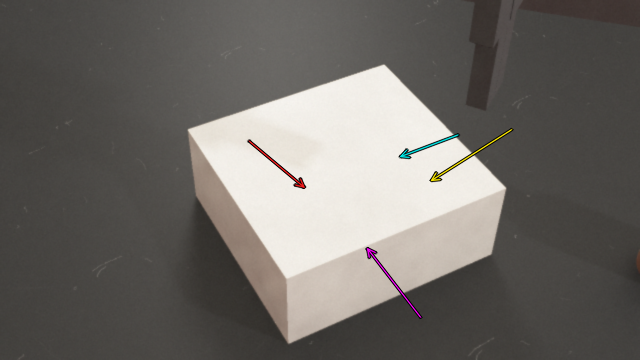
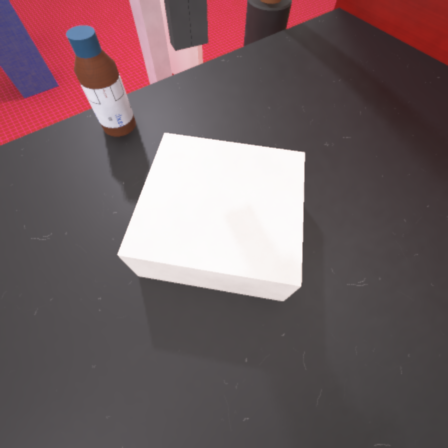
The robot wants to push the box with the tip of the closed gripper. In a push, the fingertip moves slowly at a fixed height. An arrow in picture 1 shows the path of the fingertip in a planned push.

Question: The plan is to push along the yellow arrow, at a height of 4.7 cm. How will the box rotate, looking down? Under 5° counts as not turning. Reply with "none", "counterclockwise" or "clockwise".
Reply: clockwise
